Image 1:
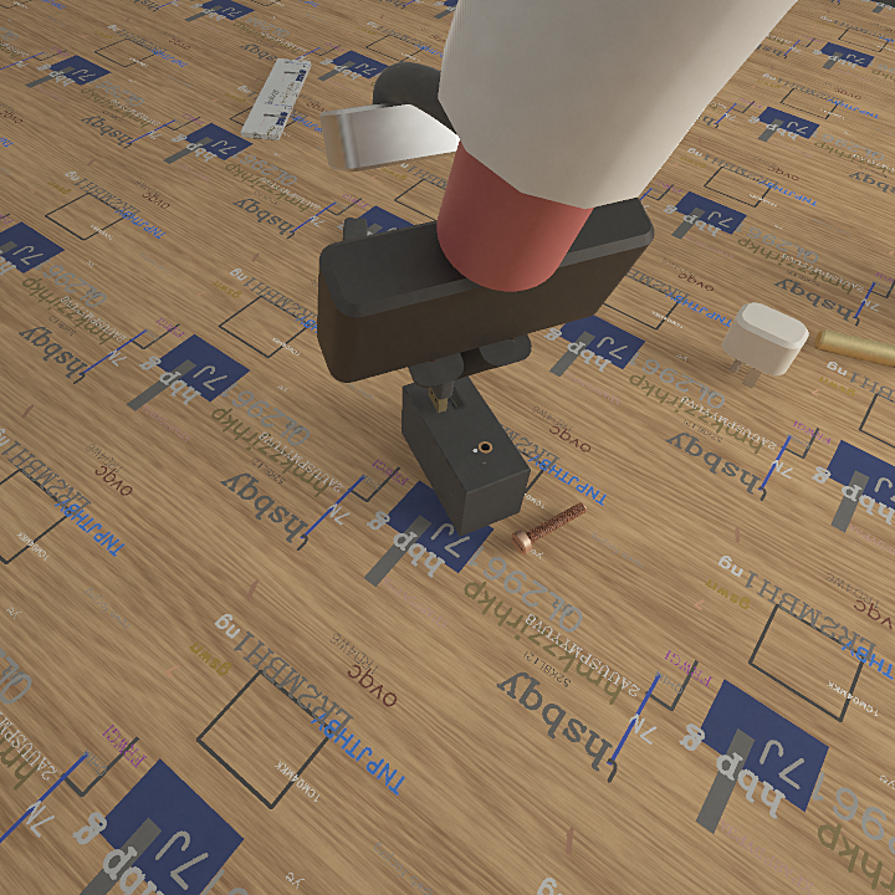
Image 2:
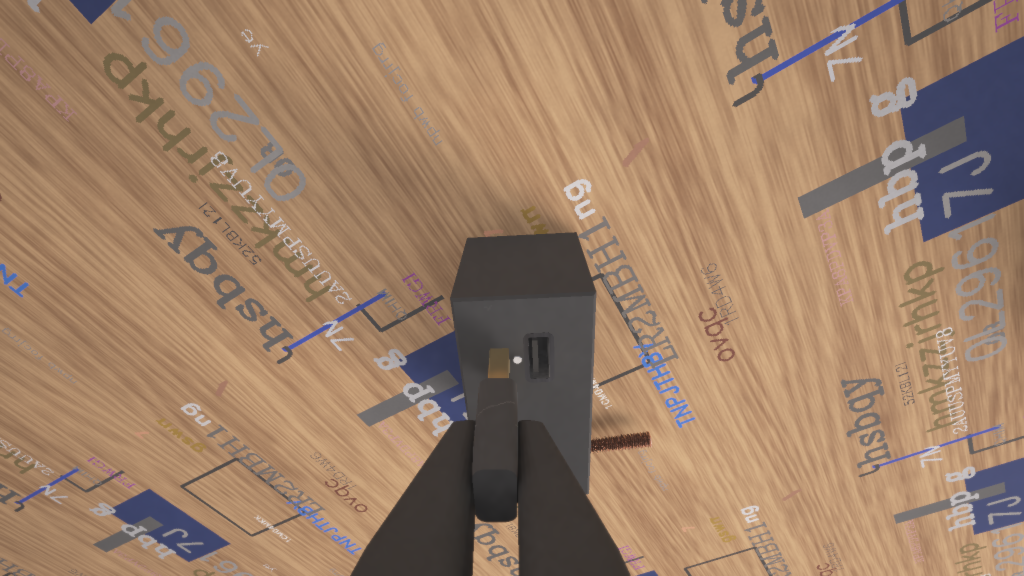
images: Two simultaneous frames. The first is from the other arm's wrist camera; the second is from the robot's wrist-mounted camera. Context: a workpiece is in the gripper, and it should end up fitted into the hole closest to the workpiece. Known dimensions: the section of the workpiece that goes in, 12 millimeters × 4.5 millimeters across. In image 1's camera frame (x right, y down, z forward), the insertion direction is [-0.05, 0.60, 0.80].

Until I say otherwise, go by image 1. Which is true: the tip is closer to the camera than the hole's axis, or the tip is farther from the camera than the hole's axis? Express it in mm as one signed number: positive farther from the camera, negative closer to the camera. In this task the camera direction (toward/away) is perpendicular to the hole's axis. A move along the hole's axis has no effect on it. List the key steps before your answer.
Image 1: tip at [437, 402], hole at [454, 398]
Image 2: tip at [500, 367], hole at [539, 358]
Let g be the gap along the axis, d the offset away from image 1's camera, and s the offset to the right in image 1
s ≈ -7.9 mm
In image 1 it looks -3.0 mm out along the axis: 0.65 g + 0.76 d + 0.01 s = -3.0
In image 2 it looks 1.6 mm out along the axis: 0.61 g - 0.68 d + 0.42 s = 1.6
Solving: g = 1.9 mm, d = -5.5 mm
Answer: -5.5
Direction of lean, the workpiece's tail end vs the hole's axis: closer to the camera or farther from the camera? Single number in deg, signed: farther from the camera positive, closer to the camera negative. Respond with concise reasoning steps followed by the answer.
If it were straight, the workpiece would be seen about 40° from end-on
It's seen about 39° from end-on
Its tail end leans 40 - 39 = 1° closer to the camera, so its tip points farther from the camera
Answer: -1
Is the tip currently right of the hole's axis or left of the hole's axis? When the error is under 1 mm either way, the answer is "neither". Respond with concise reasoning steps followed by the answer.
Tip at [437, 402], hole at [454, 398]
Gap along the axis ≈ 1.9 mm
Pushed straight in, it lands at [437, 405]
Its miss has a component of 16.3 px left
Scale that way ≈ 2.07 px/mm
Offset = 16.3 / 2.07 = 7.9 mm
Answer: left
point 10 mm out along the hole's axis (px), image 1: [455, 384]
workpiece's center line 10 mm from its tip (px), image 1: [438, 389]
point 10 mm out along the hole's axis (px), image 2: [541, 385]
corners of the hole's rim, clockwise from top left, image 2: [527, 337], [549, 336], [550, 378], [529, 378]
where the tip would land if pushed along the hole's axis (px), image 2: [500, 362]
